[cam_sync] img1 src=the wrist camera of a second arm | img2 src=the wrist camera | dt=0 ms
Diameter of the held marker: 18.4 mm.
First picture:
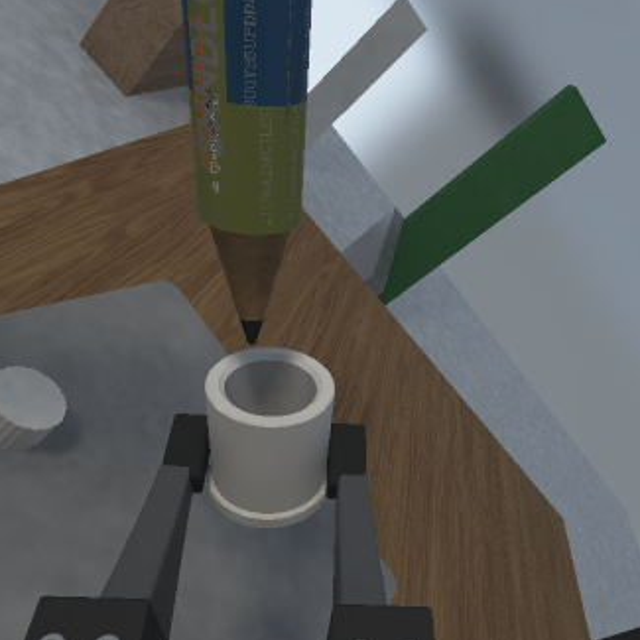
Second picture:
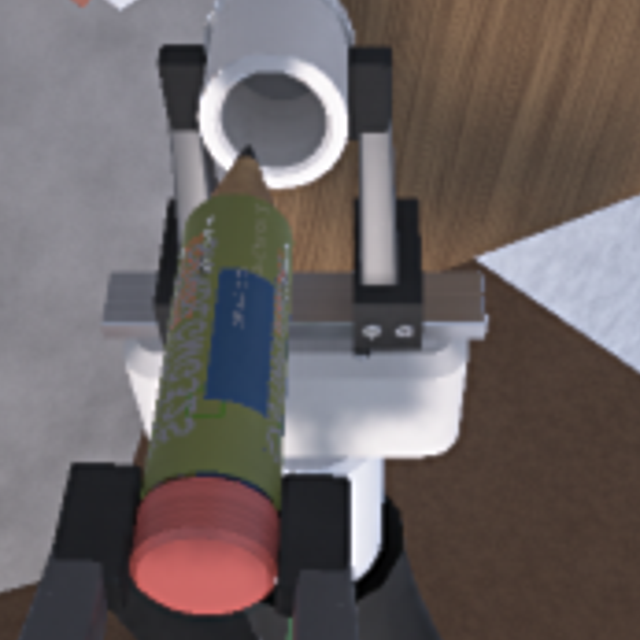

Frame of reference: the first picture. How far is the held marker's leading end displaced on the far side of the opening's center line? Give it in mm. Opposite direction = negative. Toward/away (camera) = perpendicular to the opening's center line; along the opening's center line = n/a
1.2
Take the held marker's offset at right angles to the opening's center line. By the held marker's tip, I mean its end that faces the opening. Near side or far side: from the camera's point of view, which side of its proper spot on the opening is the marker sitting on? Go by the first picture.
Far side
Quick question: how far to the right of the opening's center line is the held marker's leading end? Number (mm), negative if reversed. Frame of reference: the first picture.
-4.2
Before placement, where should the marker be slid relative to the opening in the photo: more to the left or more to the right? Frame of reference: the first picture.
It should be slid more to the right.
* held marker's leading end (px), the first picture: (251, 342)
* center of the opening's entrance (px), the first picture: (271, 382)
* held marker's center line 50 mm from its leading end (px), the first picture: (248, 71)
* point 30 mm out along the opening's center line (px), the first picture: (273, 257)
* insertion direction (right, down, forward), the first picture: [-0.12, 0.74, 0.66]
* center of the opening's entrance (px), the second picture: (273, 124)
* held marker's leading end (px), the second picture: (248, 149)
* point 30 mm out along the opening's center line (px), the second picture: (266, 216)
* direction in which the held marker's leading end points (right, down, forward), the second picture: [-0.04, -0.76, 0.65]
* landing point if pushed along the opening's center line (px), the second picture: (251, 121)
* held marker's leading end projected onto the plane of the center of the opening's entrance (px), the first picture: (252, 379)
